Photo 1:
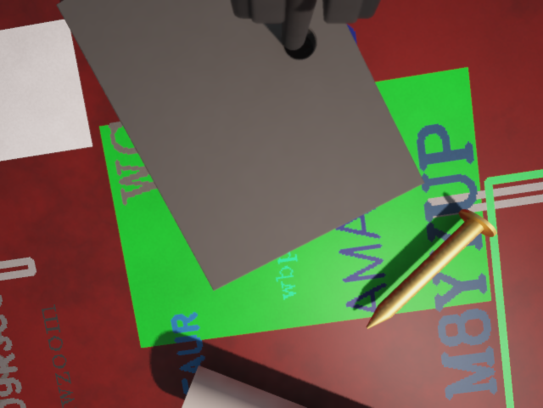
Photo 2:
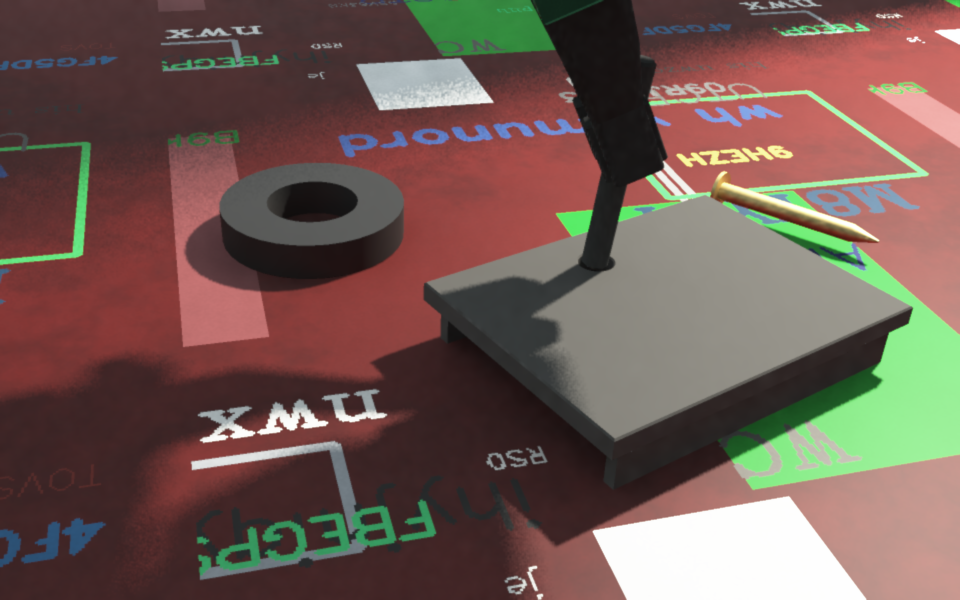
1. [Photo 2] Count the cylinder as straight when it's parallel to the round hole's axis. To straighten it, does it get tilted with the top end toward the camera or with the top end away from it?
Top toward

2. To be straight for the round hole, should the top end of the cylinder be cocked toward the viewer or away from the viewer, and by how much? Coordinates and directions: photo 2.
Toward the viewer, 2°

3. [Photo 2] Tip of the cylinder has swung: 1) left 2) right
1

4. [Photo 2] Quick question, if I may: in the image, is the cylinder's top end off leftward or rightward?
It is off 6° rightward.

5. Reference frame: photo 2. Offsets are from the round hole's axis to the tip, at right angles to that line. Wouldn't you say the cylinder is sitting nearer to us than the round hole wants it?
Yes

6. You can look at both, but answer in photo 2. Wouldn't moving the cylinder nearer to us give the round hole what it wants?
No

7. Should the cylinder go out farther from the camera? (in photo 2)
Yes
